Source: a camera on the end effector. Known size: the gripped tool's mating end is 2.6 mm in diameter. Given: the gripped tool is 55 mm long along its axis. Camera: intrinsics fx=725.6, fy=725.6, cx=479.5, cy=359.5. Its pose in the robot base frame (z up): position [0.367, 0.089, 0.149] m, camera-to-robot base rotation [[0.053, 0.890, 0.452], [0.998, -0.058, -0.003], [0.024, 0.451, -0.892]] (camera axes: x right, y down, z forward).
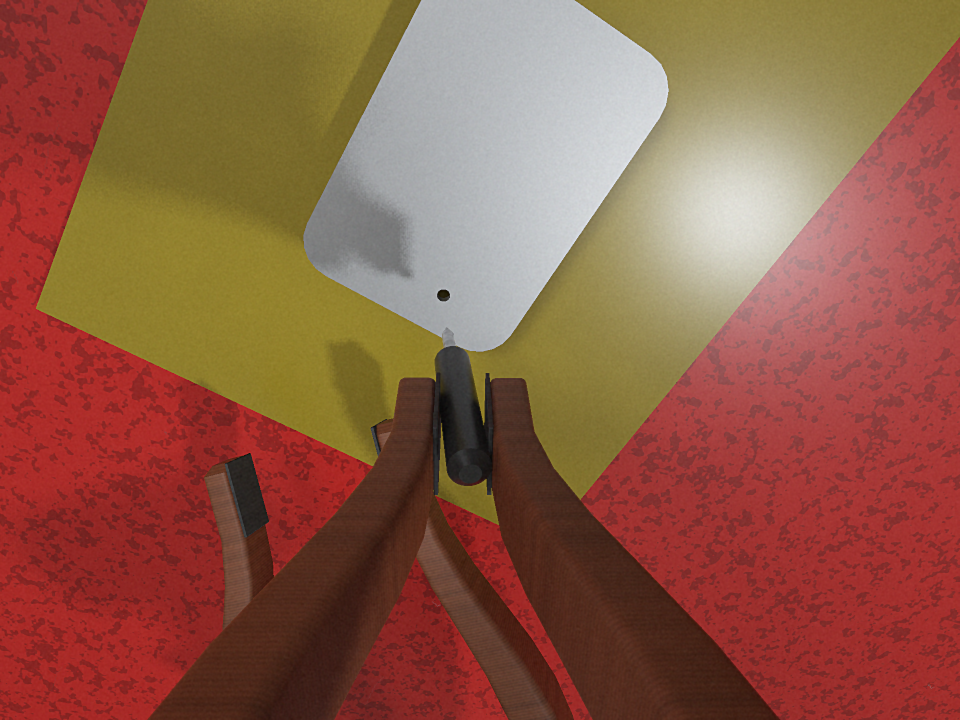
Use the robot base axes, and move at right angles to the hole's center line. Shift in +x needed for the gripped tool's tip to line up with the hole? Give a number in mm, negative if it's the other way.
-0.4
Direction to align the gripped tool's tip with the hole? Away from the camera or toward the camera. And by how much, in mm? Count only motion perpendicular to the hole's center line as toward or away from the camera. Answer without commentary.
Toward, 0.3 mm
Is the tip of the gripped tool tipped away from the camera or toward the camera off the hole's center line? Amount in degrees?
Away, 0.5°
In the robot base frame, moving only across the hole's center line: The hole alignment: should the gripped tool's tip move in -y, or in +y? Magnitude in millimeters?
-y, 1.0 mm
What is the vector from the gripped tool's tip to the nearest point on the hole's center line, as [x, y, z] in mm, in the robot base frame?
[-0.4, -1.0, 0.0]
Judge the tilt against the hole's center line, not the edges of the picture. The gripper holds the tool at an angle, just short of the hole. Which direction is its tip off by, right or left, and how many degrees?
Left, 4.8 degrees
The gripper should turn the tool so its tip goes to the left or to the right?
So the tip goes to the right.
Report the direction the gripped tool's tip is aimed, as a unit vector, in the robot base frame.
[0.00, -0.08, -1.00]
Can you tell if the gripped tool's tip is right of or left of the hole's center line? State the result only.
Right
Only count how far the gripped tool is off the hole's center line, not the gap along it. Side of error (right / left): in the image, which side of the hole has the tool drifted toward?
Right
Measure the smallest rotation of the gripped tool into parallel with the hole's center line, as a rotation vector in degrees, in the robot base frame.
[5, 0, 0]
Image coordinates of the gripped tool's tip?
[446, 327]
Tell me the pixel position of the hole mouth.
[443, 295]
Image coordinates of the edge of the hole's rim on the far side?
[443, 301]
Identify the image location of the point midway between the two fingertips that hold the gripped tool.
[462, 404]
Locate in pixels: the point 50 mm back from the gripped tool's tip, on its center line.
[467, 456]
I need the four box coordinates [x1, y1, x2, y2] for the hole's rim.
[436, 289, 450, 301]
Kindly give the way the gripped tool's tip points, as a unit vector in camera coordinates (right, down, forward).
[-0.11, -0.45, 0.89]
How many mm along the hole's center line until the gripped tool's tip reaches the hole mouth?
18.3 mm
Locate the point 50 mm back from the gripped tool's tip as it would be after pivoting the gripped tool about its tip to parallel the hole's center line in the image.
[441, 457]
